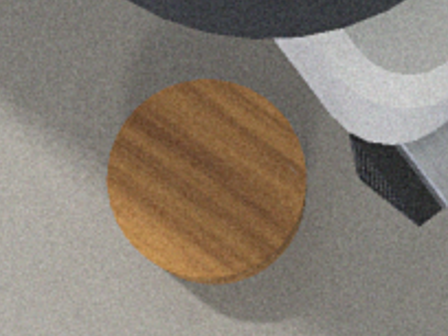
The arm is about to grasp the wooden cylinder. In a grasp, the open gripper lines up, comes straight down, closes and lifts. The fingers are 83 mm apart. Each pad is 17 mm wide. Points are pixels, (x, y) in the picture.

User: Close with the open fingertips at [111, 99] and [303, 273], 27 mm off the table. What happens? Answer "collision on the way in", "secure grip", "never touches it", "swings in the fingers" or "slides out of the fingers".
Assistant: secure grip
